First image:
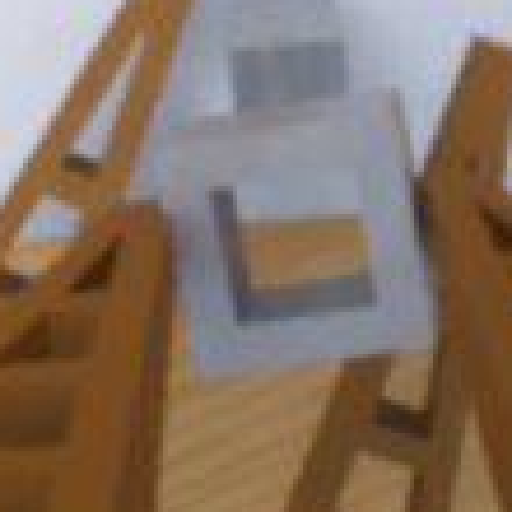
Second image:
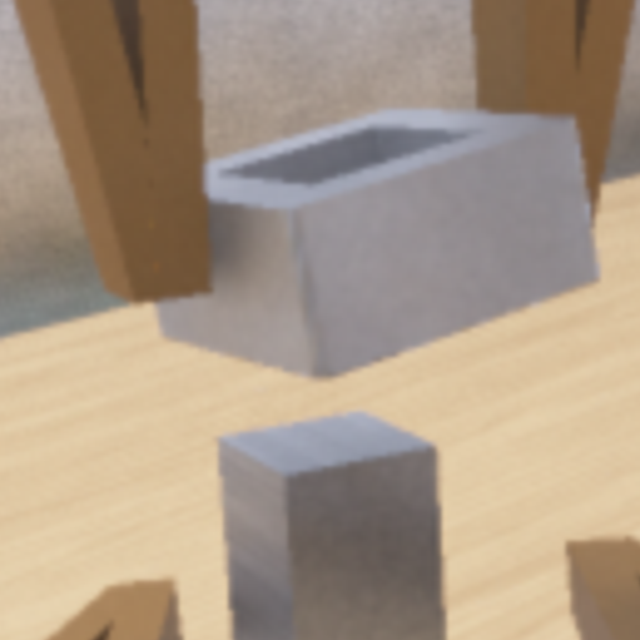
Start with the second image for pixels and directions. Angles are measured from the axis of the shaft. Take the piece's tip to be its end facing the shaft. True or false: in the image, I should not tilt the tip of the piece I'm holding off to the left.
False
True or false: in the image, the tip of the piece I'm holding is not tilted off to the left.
True
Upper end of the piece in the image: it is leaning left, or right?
left
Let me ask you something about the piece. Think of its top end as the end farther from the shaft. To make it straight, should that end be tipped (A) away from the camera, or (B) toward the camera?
A
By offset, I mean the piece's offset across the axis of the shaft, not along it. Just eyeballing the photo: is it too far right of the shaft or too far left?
It's too far right.
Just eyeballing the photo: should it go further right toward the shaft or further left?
It should go further left.
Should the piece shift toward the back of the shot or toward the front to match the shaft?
Toward the back
